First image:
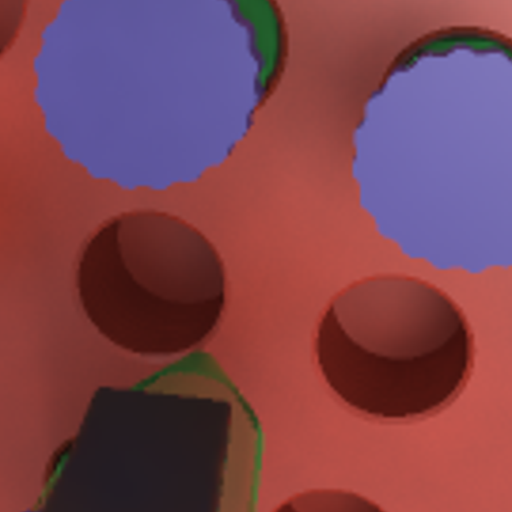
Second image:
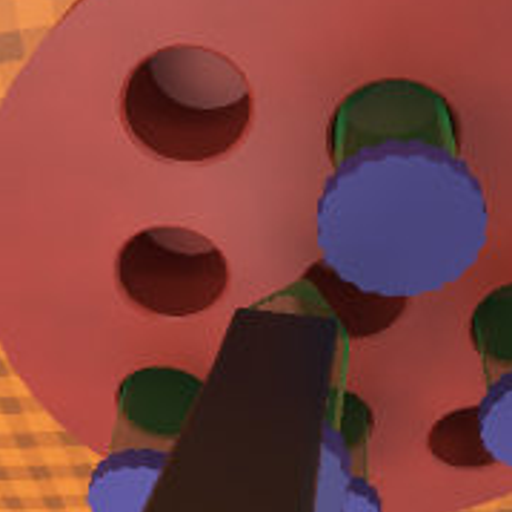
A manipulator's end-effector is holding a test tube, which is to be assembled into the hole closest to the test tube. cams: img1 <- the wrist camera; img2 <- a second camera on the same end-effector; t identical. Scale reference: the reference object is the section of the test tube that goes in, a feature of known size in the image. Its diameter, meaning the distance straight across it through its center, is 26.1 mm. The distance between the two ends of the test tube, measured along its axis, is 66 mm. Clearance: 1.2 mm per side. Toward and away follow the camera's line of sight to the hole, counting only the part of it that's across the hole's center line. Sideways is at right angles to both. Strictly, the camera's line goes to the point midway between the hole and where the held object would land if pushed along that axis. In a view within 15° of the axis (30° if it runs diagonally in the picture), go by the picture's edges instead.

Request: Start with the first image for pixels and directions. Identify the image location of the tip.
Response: (200, 366)
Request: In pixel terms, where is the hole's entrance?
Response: (148, 288)
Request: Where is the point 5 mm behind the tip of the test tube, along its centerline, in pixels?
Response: (197, 380)
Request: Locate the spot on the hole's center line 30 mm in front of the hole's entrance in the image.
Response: (103, 352)
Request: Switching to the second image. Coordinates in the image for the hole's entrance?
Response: (352, 299)
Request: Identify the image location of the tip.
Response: (303, 290)
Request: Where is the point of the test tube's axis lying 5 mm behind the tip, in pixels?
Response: (300, 301)
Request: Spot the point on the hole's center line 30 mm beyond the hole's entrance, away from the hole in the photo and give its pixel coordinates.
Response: (354, 380)
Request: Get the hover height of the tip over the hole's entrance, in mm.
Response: 9.9 mm
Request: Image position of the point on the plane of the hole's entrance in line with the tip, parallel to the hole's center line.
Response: (304, 266)
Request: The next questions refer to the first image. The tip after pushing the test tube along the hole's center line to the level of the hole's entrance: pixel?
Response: (211, 344)
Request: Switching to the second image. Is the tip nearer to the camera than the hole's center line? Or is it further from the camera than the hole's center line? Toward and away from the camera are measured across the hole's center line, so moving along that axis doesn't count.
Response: nearer
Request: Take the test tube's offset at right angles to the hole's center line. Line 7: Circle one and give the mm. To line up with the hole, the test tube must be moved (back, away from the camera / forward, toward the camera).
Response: Back, away from the camera, 10.2 mm
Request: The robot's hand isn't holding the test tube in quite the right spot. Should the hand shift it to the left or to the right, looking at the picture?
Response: It should shift it to the right.
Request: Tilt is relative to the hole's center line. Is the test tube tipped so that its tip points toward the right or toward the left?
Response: Its tip points toward the right.
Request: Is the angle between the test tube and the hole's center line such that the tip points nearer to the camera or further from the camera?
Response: further
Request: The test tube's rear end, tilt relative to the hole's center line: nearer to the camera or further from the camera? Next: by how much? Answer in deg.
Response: nearer, 7°
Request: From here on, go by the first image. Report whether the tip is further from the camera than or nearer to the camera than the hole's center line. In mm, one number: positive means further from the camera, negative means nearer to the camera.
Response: 3.6
